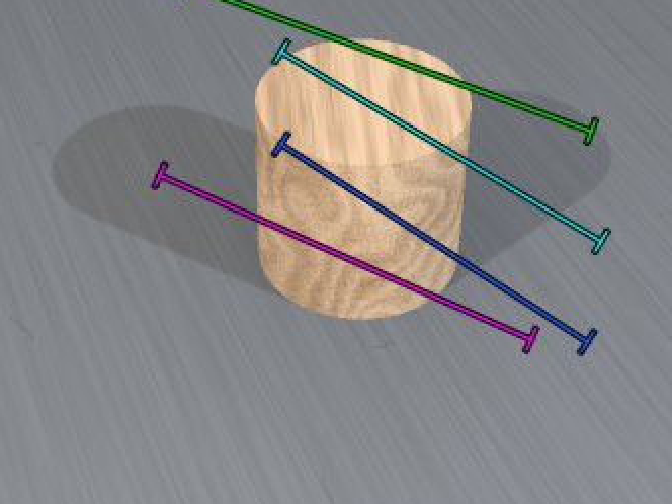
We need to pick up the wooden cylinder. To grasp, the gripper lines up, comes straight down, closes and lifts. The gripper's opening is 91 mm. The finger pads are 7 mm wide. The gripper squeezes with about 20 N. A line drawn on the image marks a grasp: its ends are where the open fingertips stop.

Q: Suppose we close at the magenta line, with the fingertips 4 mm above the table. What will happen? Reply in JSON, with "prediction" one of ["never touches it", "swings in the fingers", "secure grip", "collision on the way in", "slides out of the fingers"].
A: {"prediction": "secure grip"}
